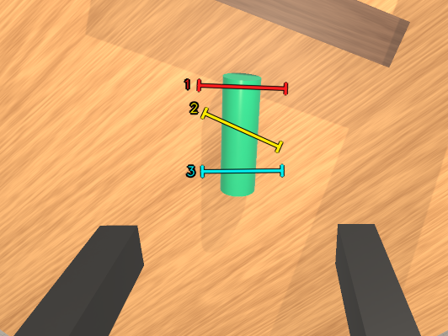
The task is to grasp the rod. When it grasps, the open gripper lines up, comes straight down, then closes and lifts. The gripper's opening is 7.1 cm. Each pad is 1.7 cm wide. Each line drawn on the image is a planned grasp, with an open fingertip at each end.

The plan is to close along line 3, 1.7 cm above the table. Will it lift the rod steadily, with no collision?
Yes.
